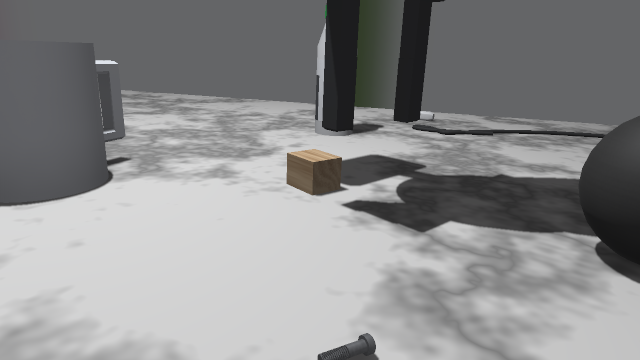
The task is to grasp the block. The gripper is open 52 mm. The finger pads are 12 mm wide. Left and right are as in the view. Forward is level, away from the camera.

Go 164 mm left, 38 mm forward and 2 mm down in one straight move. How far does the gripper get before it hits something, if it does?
About 149 mm
